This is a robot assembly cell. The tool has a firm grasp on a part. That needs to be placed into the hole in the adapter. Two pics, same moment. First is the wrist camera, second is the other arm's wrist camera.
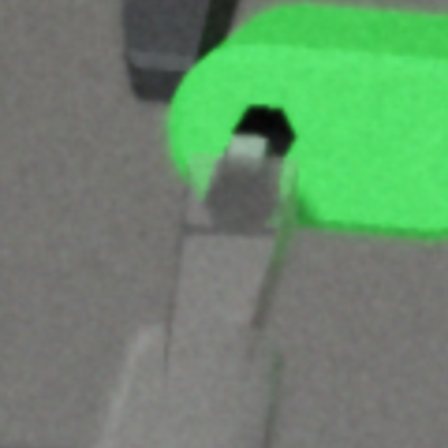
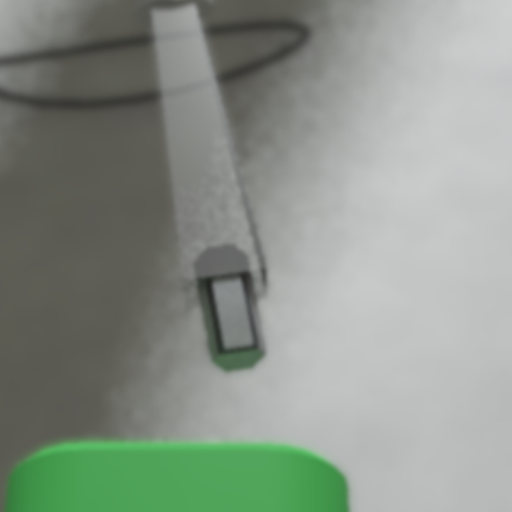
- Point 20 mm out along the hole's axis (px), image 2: (253,250)
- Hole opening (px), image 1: (264,134)
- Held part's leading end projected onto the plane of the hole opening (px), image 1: (280,130)
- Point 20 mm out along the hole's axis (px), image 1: (190,213)
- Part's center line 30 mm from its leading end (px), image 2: (184,70)
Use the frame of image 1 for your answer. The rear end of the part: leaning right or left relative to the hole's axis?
Right
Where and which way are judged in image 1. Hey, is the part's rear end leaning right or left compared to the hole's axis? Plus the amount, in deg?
Right, 9.9°
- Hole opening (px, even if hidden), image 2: (252,473)
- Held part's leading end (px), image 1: (248,165)
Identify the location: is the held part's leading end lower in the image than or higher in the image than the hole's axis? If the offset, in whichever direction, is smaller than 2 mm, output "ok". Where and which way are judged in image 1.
ok
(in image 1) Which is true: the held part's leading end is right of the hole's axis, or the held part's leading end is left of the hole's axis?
Right
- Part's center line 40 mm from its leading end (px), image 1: (201,378)
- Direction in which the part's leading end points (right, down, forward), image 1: [0.01, -0.20, 0.98]
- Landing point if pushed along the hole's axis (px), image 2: (238,470)
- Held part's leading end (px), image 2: (239,359)
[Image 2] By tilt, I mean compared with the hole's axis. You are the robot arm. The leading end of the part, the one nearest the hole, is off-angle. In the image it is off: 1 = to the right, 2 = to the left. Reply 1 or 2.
1
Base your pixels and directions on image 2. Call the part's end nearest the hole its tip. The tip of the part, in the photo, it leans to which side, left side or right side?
right
